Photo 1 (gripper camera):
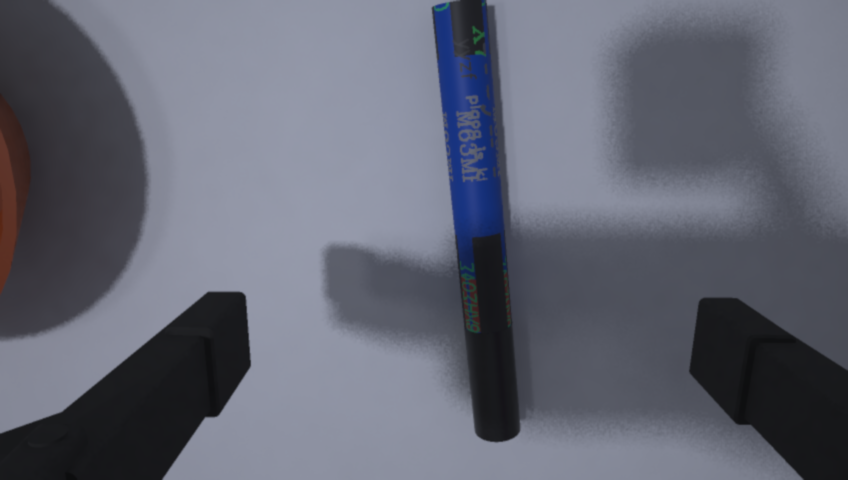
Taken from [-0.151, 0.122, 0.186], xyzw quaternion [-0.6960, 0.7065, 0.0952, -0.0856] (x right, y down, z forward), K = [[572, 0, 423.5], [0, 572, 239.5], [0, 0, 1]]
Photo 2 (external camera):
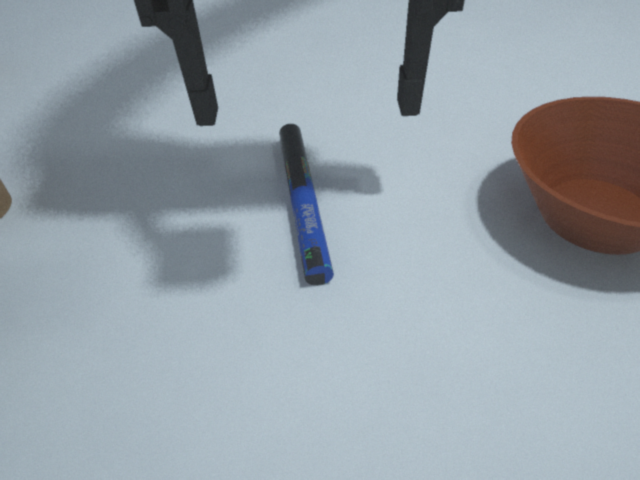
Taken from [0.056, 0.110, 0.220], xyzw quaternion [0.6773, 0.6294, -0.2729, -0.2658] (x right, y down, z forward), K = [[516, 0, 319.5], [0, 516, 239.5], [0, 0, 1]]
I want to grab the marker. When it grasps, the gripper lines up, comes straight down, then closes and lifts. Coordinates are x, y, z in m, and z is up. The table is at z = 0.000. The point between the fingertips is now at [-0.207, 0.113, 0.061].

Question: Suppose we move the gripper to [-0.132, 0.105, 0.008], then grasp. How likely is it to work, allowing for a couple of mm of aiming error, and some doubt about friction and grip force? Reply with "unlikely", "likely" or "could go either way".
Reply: could go either way

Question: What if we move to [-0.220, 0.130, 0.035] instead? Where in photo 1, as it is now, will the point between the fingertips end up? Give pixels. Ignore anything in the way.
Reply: [403, 340]

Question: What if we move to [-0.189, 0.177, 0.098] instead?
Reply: [102, 332]

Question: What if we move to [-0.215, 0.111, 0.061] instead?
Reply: [478, 366]

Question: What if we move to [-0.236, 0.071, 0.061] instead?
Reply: [640, 442]

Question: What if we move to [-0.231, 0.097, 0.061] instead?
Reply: [537, 424]

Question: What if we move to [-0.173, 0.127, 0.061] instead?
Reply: [410, 191]
